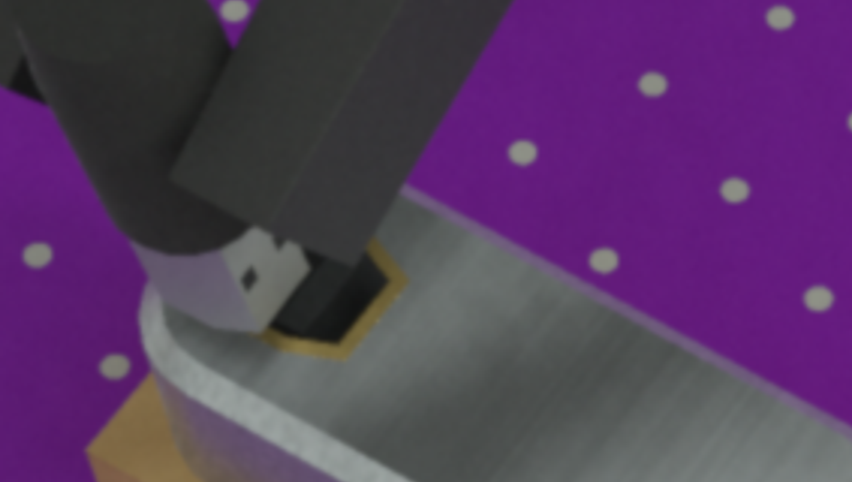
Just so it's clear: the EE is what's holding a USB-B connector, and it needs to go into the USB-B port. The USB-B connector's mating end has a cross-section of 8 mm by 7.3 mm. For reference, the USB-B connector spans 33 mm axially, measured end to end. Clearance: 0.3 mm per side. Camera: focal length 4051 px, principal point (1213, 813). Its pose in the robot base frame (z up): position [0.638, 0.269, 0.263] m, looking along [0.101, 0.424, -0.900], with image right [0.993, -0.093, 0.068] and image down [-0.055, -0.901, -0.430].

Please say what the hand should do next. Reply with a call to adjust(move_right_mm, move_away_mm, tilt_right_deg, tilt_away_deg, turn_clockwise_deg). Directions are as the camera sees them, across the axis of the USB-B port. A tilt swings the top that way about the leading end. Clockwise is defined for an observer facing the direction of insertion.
adjust(4.6, -0.5, 6, 1, 0)

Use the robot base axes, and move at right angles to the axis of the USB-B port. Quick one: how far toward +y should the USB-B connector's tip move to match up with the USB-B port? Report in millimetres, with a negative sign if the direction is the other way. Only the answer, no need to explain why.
0.5

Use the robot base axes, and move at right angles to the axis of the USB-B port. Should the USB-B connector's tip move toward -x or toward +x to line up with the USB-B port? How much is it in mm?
+x, 4.6 mm

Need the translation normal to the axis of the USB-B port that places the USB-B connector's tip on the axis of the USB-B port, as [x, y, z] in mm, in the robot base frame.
[4.6, 0.5, 0.0]

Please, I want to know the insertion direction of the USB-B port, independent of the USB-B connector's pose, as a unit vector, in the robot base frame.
[0.00, 0.00, -1.00]

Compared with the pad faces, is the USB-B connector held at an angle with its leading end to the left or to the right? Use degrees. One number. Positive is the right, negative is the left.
3.7

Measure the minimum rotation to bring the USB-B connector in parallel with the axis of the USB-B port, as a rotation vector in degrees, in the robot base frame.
[-2, 6, 0]
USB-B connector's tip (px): (241, 279)
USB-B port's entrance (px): (315, 286)
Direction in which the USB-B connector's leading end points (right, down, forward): [0.03, 0.39, 0.92]
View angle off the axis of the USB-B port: 33.7°
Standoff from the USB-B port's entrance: 2.0 mm
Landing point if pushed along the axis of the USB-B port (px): (246, 295)
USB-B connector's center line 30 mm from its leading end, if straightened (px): (167, 4)
